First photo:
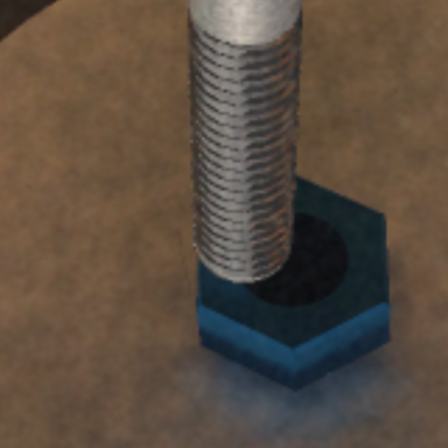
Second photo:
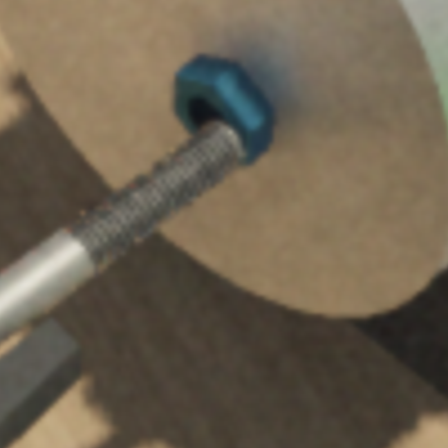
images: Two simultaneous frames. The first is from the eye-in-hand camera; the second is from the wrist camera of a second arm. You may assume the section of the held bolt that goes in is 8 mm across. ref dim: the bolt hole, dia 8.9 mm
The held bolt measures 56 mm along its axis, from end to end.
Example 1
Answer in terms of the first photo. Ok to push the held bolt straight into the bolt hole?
No. Swing the held bolt's rear end 3 deg left, pivoting on its tip. Shift the held bolt 3.8 mm right and 1.6 mm toward the camera. Then push it straight in.
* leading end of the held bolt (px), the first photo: [243, 242]
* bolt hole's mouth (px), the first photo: [292, 258]
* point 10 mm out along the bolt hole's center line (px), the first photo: [288, 184]
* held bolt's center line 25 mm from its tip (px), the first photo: [245, 37]
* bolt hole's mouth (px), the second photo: [209, 121]
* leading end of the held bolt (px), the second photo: [226, 144]
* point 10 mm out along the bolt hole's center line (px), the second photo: [160, 160]
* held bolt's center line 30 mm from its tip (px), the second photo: [68, 259]
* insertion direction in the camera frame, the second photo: [0.70, -0.58, 0.42]
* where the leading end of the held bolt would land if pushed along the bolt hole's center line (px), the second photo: [228, 143]
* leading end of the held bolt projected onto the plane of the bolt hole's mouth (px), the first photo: [243, 244]
